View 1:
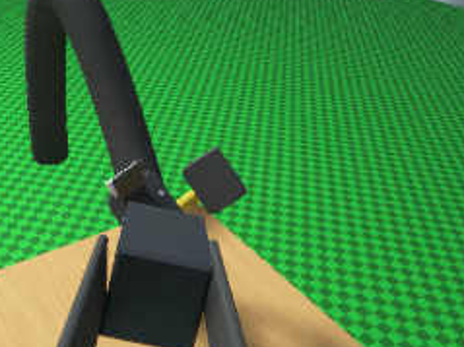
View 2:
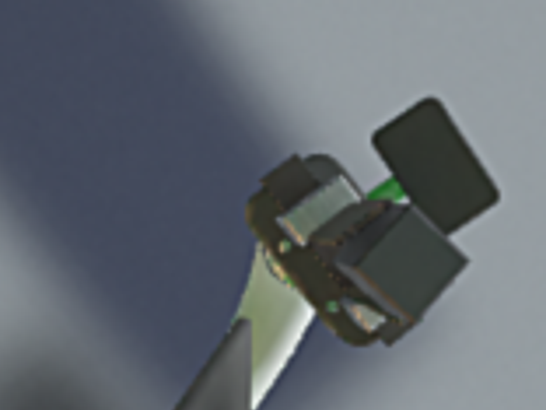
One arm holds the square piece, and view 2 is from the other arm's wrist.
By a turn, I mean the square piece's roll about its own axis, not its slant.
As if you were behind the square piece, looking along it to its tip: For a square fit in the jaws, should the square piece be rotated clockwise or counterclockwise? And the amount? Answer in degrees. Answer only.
Counterclockwise, 10 degrees

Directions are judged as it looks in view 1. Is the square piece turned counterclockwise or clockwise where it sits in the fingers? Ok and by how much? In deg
Clockwise, 10 degrees

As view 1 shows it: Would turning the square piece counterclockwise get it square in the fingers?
Yes

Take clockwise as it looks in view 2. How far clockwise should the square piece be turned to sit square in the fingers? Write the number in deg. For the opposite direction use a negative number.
10
